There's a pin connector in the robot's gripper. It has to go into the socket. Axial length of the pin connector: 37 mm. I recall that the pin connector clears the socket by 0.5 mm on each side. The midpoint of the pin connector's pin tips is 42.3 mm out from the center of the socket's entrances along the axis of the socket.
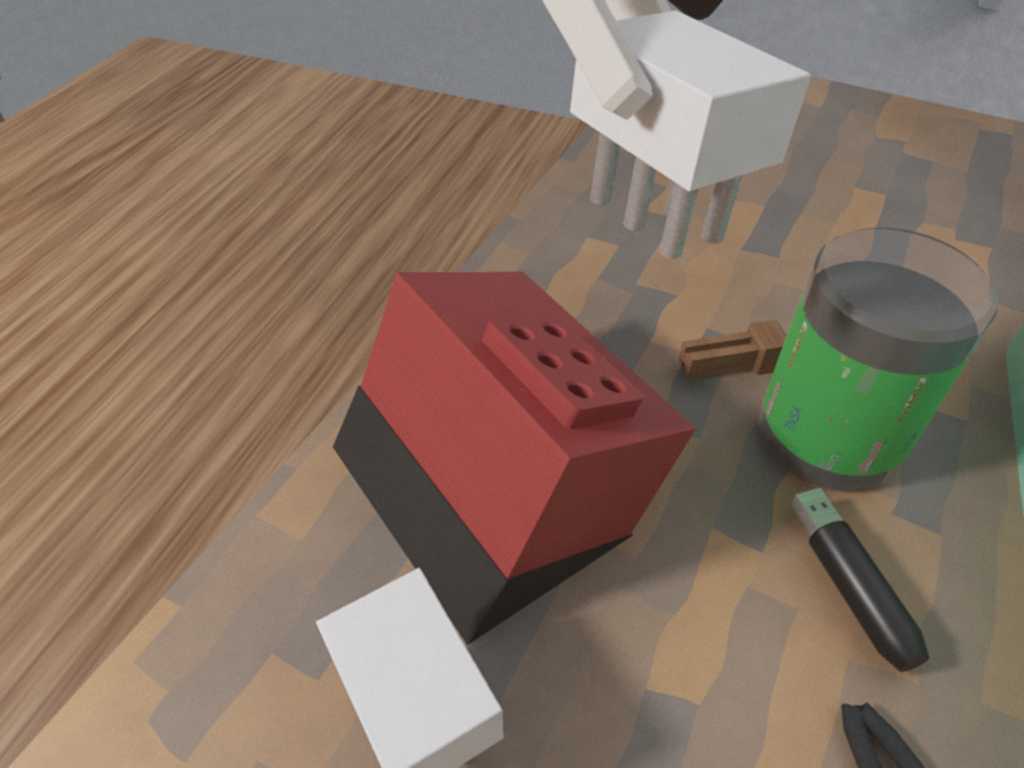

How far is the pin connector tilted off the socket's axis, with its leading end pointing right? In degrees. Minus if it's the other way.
12.6
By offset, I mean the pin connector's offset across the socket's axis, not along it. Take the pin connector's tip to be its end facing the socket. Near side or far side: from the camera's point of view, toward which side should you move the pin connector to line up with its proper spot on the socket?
Far side
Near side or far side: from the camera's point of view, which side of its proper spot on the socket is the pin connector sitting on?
Near side
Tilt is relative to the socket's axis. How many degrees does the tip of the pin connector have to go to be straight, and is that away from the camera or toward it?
15.2°, toward the camera
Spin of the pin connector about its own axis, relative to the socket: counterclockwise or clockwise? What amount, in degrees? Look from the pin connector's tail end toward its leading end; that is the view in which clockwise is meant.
clockwise, 2.5°
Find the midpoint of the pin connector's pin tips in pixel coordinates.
[654, 218]
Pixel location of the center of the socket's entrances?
[566, 357]
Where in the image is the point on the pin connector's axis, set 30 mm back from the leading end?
[684, 83]
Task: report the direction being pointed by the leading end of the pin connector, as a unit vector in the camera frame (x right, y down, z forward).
[-0.06, 0.73, 0.68]
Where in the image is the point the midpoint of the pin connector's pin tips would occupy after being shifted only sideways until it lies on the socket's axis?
[638, 206]
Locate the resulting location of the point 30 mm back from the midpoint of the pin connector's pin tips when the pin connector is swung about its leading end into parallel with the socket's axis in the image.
[720, 84]
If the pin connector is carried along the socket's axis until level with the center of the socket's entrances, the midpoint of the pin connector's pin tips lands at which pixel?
[580, 370]
